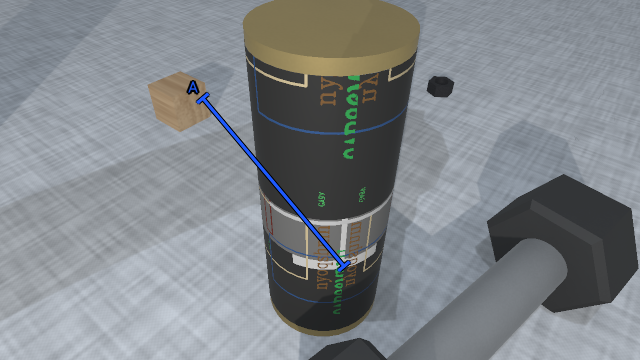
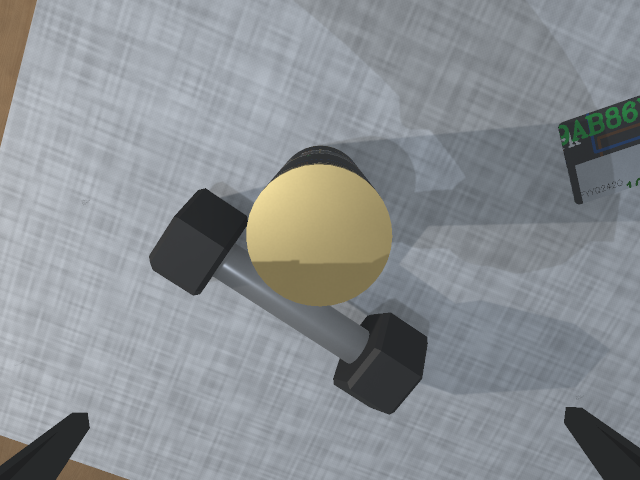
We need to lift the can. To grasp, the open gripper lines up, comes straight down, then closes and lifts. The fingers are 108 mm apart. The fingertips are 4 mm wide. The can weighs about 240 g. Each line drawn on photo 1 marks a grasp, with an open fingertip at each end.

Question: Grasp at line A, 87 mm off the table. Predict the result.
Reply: It slips out as the fingers close.
